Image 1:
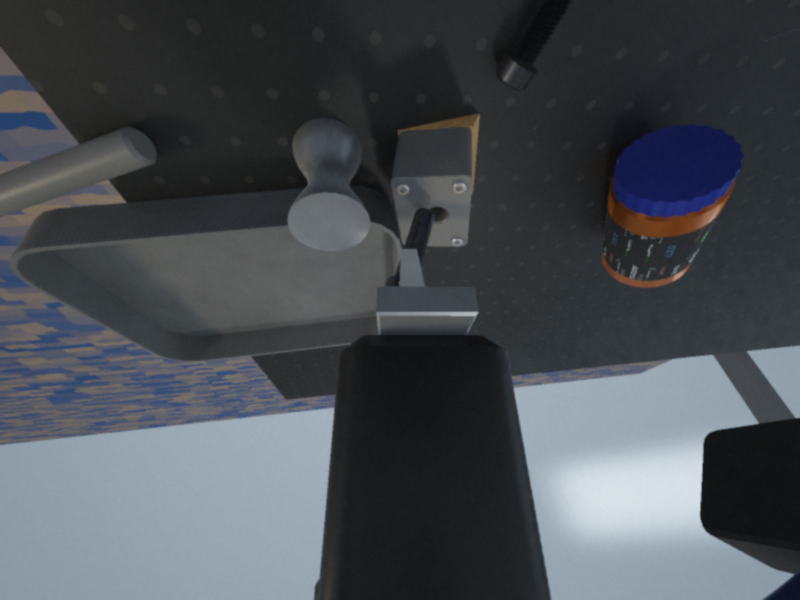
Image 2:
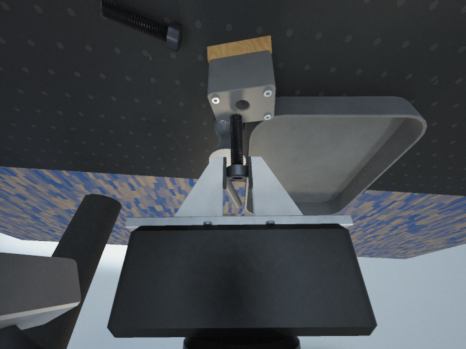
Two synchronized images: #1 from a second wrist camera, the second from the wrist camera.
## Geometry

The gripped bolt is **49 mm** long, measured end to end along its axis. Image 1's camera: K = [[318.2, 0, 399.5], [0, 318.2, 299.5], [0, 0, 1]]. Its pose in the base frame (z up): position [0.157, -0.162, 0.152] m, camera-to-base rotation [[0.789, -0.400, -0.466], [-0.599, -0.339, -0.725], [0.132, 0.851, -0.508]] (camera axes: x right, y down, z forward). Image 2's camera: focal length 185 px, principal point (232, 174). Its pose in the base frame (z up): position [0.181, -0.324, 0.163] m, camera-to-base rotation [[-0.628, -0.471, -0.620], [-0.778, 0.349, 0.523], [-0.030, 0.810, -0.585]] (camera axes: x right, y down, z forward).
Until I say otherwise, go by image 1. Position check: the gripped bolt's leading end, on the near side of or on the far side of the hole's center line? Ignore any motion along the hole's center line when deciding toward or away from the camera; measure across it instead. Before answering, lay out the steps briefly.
Image 1: tip at (424, 215), hole at (437, 215)
Image 2: tip at (236, 116), hole at (242, 105)
Let g be the gap along the axis, d the offset away from image 1's camera, and s the offset to the right in image 1
s ≈ -5.9 mm
In image 1 it looks -0.1 mm out along the axis: 0.72 g + 0.7 d + 0.02 s = -0.1
In image 2 it looks -5.1 mm across the axis (right is positive): 1.0 d + 0.01 s = -5.1
Solving: g = 4.9 mm, d = -5.0 mm
=> near side
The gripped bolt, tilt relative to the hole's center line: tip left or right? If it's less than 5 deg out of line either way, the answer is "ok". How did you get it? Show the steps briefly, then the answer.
Tip at (424, 215)
20 mm back along its center line: (415, 247)
If it were straight, that would be at (421, 248)
The difference has a component of 6.5 px left
At about 2.23 px/mm, that's 6.5 / 2.23 = 2.9 mm
Its back end leans asin(2.9 / 20) = 8° that way, so its tip points right
=> right
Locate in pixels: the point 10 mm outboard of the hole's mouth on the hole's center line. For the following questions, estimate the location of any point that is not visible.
(435, 231)
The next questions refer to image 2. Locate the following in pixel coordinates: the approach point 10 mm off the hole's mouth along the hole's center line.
(242, 116)
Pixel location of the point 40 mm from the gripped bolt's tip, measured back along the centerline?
(237, 165)
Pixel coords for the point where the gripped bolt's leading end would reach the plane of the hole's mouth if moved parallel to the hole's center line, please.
(235, 111)
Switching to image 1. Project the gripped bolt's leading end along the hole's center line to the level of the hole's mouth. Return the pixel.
(425, 207)
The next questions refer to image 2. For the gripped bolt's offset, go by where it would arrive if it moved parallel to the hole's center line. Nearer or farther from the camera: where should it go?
nearer
